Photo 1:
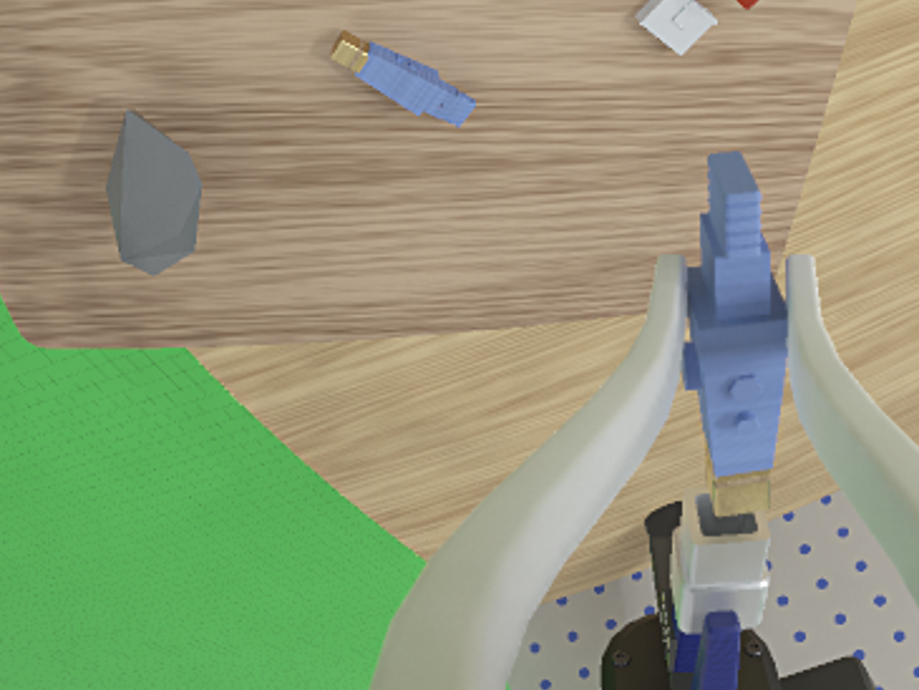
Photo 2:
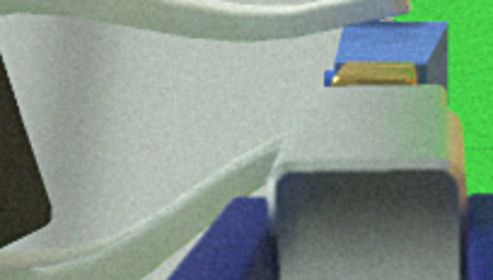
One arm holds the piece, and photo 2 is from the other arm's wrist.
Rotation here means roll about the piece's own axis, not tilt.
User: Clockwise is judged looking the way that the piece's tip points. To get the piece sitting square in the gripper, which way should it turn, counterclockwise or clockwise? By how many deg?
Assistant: clockwise, 12°
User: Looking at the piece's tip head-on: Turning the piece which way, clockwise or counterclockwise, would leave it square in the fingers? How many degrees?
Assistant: counterclockwise, 12°
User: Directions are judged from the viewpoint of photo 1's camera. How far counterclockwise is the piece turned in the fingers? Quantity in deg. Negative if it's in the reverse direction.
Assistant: 12
